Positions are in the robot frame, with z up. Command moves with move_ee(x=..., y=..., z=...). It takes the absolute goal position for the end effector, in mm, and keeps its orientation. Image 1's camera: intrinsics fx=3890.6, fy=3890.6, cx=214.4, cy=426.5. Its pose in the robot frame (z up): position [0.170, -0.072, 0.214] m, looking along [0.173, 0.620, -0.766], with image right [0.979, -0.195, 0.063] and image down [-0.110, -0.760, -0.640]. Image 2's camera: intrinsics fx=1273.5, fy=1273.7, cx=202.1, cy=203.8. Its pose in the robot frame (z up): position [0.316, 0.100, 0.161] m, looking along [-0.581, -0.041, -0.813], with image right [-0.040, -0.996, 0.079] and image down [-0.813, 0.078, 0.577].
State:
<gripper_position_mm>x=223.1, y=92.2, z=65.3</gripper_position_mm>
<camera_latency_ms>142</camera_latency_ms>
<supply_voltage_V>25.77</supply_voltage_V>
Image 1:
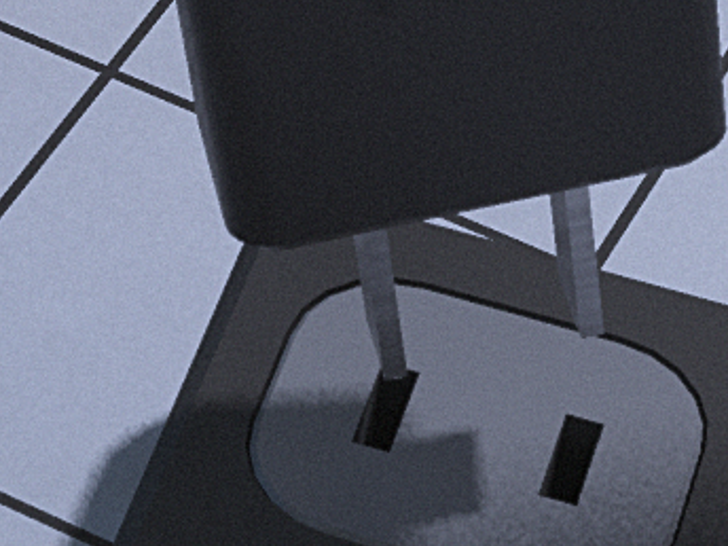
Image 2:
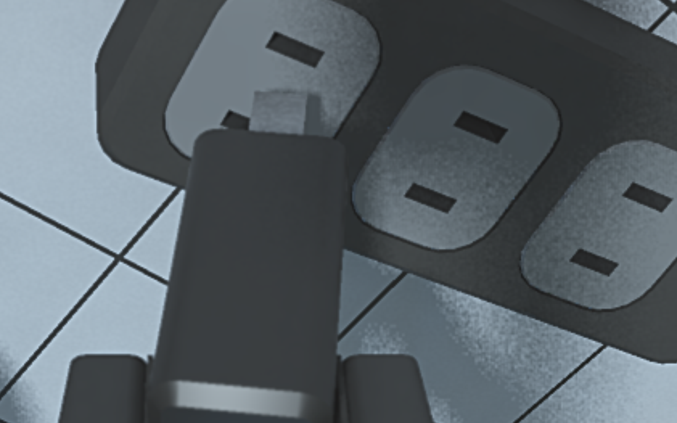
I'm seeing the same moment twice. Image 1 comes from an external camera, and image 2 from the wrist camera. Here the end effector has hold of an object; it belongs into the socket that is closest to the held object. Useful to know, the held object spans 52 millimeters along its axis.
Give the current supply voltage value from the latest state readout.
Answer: 25.77 V

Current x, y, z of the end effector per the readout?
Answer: x=223.1, y=92.2, z=65.3
